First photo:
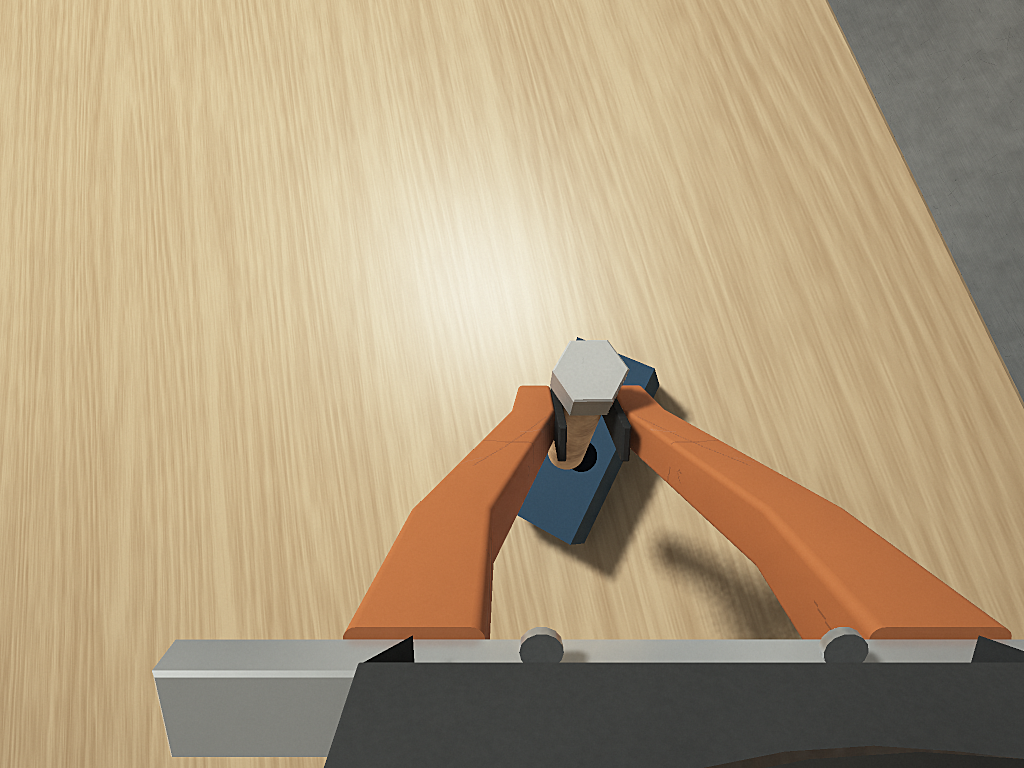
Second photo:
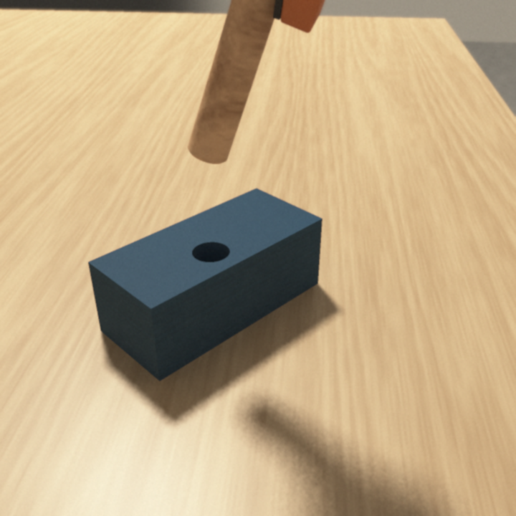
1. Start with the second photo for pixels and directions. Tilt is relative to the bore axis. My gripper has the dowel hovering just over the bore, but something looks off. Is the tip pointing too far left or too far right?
Too far left.

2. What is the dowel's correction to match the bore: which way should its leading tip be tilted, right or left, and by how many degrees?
Right, 19.2 degrees

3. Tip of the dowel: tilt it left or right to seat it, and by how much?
Right by 19.2°

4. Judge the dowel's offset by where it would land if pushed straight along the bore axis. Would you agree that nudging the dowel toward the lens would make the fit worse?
Yes

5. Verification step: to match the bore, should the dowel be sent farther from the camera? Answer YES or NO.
YES

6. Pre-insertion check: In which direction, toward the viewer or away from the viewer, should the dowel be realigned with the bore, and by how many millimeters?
Away from the viewer, 3.8 mm
